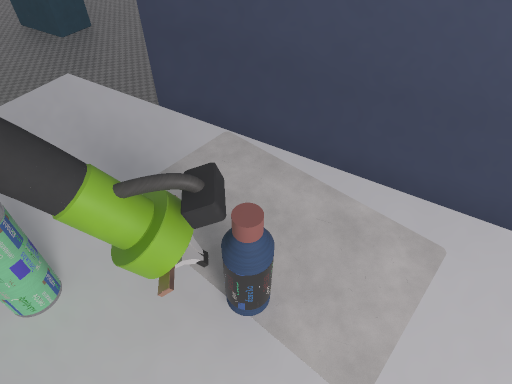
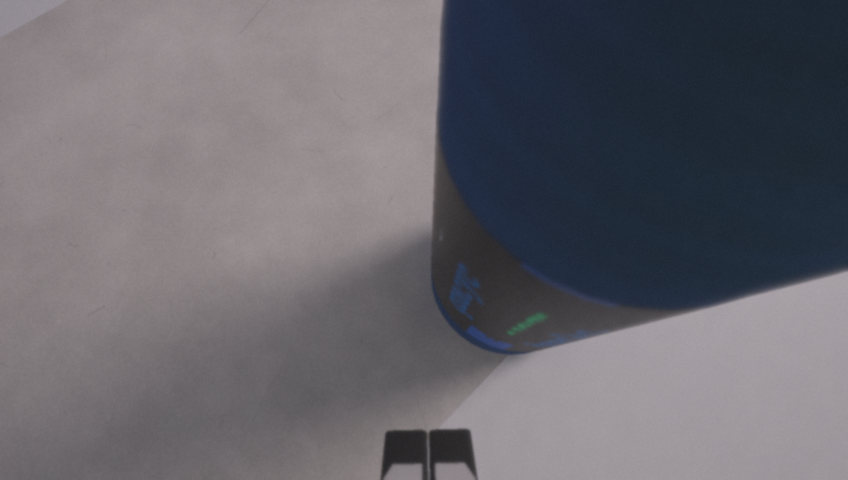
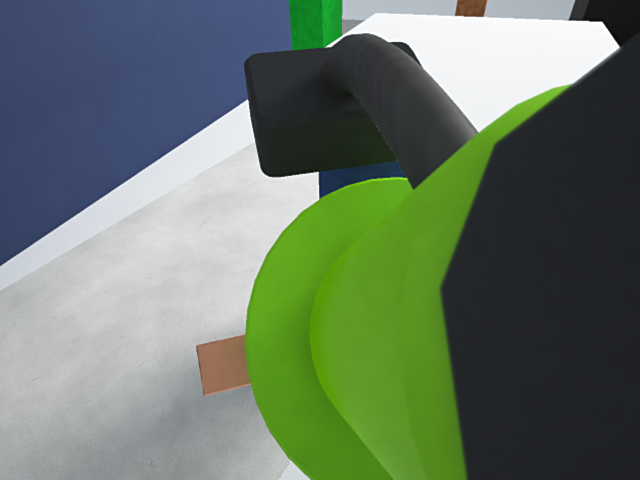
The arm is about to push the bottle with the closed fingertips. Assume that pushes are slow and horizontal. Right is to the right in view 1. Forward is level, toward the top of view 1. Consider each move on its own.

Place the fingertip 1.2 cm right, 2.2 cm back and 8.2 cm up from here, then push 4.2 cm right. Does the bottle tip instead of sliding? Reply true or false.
true

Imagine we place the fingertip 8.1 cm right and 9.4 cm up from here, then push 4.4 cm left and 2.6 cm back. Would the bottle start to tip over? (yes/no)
yes
